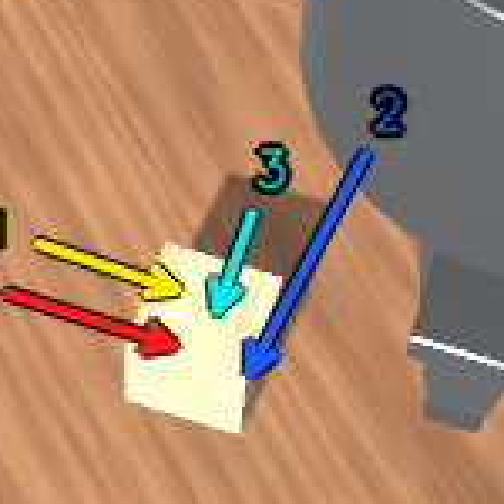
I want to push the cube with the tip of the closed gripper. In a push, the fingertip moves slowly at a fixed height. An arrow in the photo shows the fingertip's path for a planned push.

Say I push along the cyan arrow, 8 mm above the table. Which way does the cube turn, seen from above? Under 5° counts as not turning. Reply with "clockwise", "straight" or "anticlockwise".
straight
